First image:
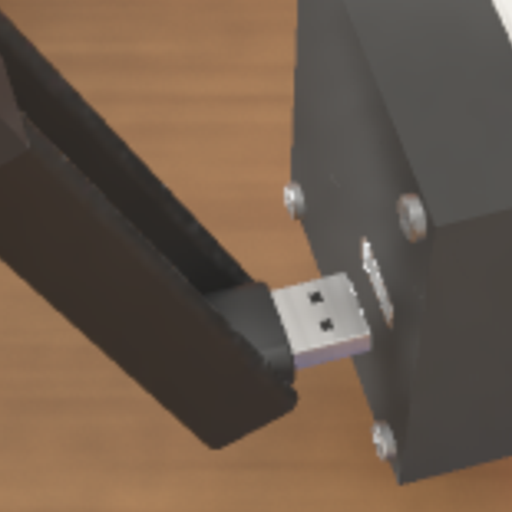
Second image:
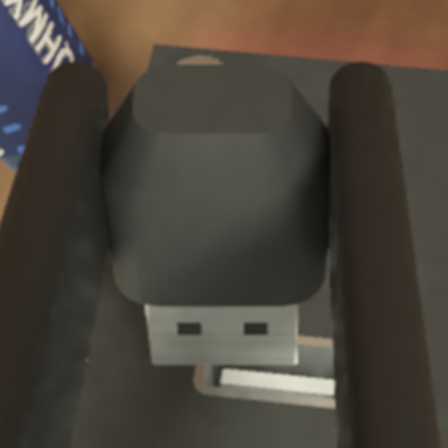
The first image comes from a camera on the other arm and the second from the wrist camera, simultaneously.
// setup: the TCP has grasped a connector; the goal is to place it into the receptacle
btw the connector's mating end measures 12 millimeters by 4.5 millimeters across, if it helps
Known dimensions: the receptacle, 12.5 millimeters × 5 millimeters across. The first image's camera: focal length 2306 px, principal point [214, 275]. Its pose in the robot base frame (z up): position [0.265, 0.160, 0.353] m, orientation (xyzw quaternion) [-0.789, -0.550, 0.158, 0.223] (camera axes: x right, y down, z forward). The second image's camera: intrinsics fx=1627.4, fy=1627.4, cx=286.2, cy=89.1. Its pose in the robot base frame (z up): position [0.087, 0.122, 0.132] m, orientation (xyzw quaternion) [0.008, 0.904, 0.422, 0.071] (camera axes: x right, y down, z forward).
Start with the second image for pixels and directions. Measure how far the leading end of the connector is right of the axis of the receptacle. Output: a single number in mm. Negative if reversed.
-4.4
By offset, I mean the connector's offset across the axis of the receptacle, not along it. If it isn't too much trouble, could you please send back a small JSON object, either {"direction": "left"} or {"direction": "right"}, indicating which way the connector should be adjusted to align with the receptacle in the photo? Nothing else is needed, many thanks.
{"direction": "right"}
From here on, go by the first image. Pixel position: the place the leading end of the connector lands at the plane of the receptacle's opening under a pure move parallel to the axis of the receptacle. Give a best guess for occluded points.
[386, 303]
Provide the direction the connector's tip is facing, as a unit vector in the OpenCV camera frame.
[0.96, -0.25, 0.12]
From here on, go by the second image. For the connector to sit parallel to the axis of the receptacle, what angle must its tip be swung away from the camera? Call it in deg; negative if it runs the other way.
+1
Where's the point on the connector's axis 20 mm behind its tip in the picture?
[217, 197]
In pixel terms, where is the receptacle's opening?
[278, 367]
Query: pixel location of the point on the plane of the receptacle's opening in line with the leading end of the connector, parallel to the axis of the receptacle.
[226, 369]
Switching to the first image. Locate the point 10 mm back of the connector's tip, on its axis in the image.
[293, 327]
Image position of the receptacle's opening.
[377, 282]
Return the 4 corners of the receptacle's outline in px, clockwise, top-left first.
[364, 239], [391, 307], [389, 325], [363, 256]
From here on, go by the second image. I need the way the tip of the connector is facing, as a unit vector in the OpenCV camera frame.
[0.00, 0.65, 0.76]
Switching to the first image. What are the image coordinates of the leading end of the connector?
[358, 310]
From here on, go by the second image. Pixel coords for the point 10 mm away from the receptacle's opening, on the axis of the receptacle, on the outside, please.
[277, 304]
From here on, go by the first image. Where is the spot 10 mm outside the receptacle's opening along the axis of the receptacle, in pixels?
[312, 298]
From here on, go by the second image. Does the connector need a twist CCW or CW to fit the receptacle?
It needs a 7° twist CW.
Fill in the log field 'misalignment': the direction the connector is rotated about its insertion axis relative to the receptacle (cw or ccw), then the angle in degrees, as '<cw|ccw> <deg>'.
ccw 7
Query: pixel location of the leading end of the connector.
[225, 342]
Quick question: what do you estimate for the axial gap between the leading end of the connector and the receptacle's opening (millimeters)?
4.3
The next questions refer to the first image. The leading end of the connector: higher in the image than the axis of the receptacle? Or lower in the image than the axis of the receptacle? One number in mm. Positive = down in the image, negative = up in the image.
+3.5
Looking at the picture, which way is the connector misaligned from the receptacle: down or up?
Down
